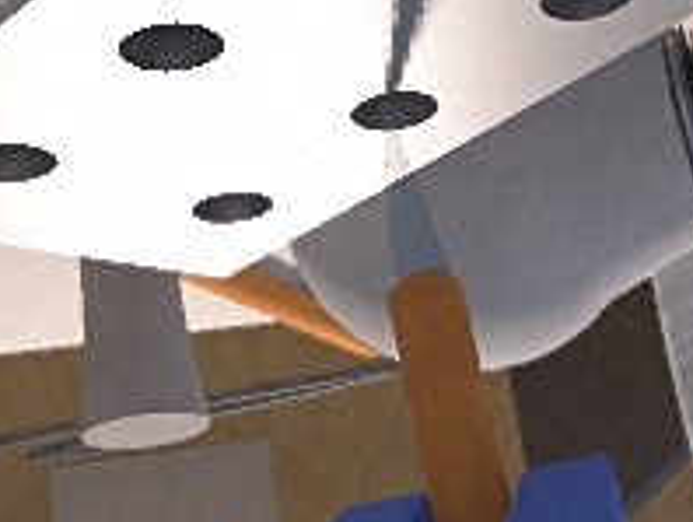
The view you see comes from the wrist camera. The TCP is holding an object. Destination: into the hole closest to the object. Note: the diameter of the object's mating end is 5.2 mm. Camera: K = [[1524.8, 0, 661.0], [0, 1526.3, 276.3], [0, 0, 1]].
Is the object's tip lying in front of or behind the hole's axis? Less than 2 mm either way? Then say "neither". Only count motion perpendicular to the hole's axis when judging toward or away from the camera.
neither

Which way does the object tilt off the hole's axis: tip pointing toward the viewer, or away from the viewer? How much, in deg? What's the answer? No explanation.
away, 3 degrees

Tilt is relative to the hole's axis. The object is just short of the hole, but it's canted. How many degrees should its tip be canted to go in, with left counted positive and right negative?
-2°

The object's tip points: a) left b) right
a
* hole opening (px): (394, 111)
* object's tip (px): (389, 125)
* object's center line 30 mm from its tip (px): (456, 440)
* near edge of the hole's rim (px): (391, 91)
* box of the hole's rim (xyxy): [349, 90, 438, 131]
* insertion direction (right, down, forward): [-0.20, -0.93, 0.31]
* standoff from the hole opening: 1.3 mm
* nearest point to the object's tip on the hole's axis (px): (396, 124)
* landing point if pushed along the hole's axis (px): (387, 113)
